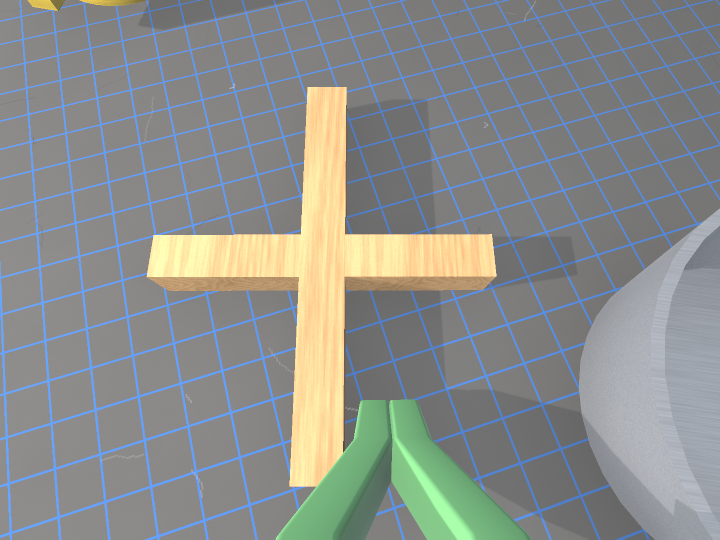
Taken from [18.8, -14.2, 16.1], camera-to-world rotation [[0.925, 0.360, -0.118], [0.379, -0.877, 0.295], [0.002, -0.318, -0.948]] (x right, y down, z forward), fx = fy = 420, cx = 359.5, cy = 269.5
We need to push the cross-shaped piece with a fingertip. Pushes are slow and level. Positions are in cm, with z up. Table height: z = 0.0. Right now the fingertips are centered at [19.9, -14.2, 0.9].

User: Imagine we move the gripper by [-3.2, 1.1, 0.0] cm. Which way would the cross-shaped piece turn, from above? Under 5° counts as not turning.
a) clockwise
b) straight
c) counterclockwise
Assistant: a

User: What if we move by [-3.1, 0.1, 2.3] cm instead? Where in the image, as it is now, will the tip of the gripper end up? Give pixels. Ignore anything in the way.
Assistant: [296, 379]

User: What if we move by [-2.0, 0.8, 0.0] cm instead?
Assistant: [342, 376]

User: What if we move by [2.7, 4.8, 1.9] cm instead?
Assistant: [522, 311]
